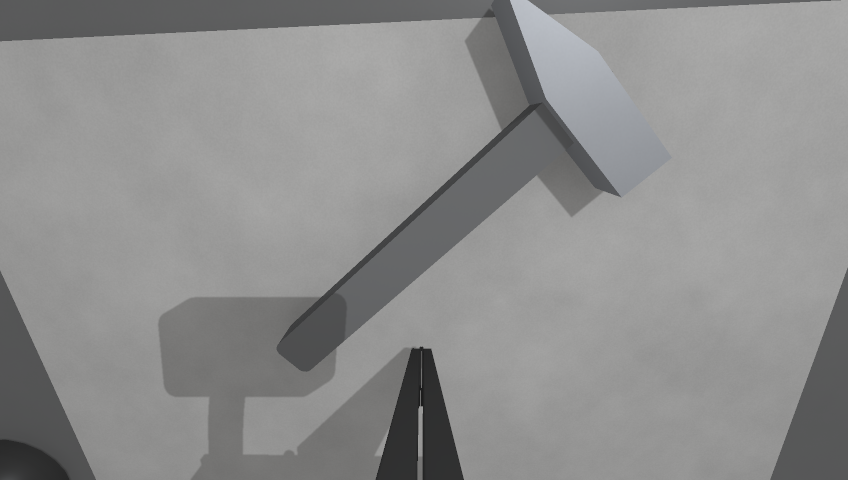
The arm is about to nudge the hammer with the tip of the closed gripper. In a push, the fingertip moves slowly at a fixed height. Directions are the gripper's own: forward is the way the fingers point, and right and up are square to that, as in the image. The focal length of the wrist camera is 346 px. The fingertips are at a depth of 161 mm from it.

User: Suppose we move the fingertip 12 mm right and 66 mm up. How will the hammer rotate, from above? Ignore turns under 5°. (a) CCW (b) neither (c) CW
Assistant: c
